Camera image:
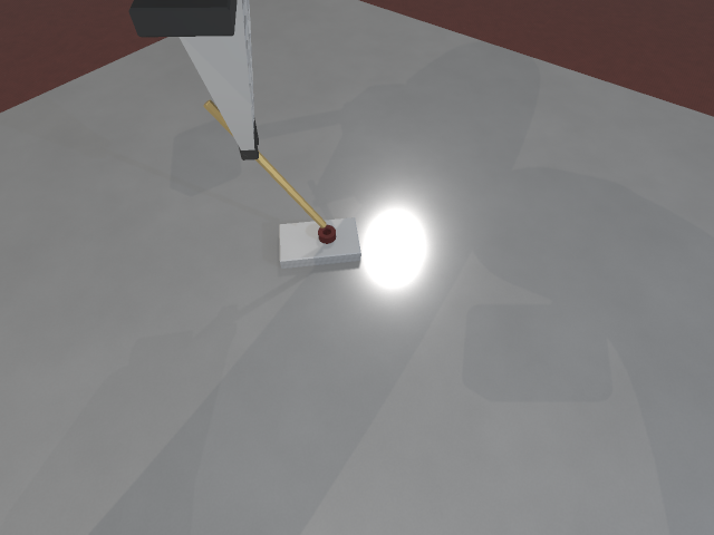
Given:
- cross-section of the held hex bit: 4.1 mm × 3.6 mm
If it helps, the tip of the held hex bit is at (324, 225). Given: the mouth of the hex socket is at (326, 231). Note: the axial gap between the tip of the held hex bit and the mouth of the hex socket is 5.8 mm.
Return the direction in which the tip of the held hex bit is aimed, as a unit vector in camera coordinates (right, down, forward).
[0.53, 0.56, 0.63]
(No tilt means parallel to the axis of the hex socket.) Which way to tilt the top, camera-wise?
Toward the camera.
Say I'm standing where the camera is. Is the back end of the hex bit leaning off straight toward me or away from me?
Away
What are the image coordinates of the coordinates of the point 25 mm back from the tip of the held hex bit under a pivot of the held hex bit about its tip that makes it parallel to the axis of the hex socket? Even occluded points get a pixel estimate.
(321, 193)
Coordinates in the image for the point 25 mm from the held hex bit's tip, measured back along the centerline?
(295, 195)
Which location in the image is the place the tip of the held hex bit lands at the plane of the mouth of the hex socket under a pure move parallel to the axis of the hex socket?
(324, 232)
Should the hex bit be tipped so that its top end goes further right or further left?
right
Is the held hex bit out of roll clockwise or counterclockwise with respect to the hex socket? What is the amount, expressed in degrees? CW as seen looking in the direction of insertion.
Unclear from this view: somewhere between 7 degrees clockwise and 41 degrees counterclockwise. A closer look or another angle would help.
